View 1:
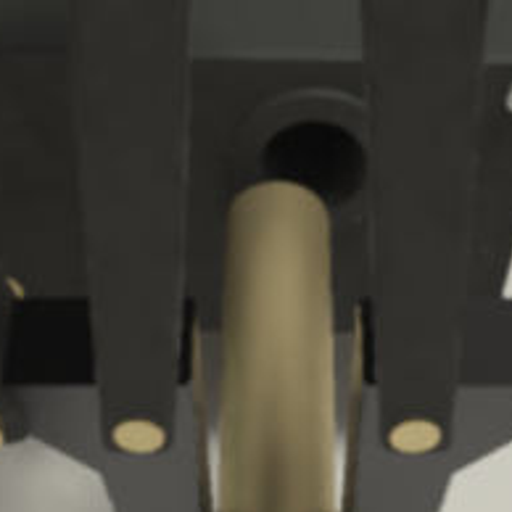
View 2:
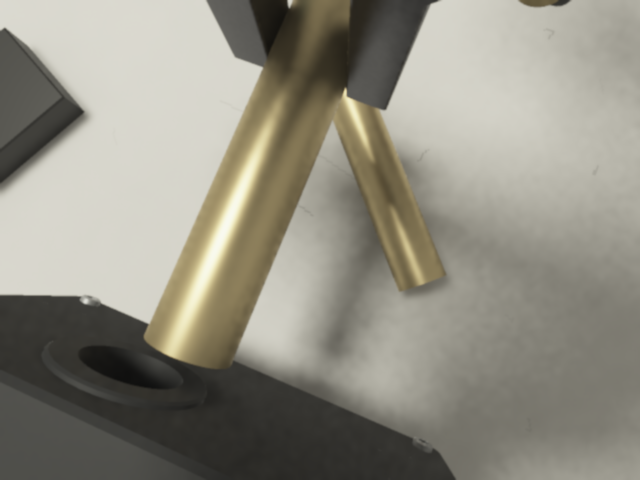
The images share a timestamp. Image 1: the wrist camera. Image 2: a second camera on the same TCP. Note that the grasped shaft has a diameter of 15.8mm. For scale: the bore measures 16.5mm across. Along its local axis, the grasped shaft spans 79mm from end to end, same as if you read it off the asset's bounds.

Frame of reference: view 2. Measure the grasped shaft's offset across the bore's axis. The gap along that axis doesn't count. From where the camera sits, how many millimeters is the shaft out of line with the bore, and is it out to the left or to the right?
7.3 mm, to the right

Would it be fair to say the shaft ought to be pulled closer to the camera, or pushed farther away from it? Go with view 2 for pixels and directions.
pulled

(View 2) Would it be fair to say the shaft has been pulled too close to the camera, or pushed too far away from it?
pushed

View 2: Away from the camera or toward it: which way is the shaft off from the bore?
away
